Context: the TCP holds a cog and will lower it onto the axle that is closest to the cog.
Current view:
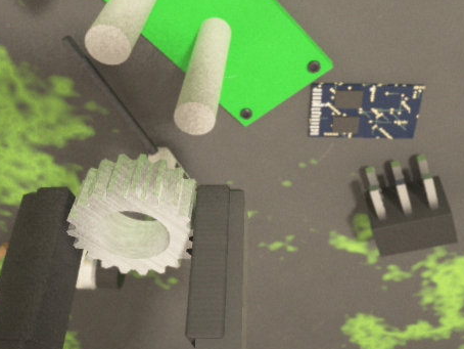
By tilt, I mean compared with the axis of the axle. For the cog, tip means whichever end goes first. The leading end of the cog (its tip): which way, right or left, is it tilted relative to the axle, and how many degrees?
Left, 2°
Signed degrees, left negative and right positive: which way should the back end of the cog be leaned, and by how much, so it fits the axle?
-2°
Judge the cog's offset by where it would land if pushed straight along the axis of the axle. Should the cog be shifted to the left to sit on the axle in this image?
No
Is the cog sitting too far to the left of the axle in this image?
Yes
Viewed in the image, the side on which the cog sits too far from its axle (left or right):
Left
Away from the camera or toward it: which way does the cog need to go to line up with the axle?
away
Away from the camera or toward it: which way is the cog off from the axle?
toward
